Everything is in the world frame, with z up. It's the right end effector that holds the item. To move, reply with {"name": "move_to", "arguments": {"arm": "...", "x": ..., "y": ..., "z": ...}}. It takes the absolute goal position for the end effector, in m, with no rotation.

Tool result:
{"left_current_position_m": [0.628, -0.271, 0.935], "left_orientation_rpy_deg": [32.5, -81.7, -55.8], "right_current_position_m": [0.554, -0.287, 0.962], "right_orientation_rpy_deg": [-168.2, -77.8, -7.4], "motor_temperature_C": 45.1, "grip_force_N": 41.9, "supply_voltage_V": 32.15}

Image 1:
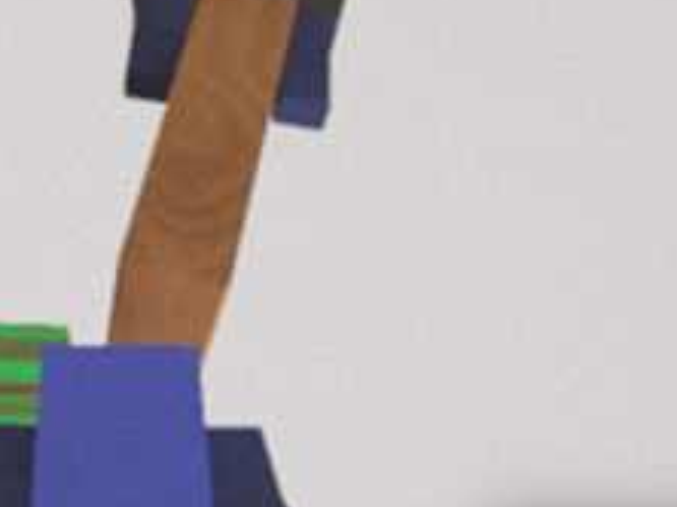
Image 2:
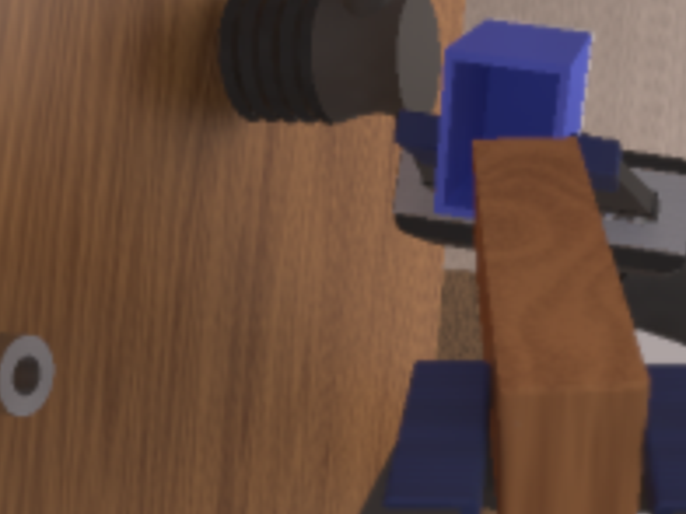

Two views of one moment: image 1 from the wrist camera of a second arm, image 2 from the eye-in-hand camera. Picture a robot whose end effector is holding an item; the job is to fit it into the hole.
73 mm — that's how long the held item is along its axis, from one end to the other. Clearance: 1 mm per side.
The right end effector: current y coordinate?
-0.287 m
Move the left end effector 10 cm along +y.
{"name": "move_to", "arguments": {"arm": "left", "x": 0.628, "y": -0.171, "z": 0.935}}
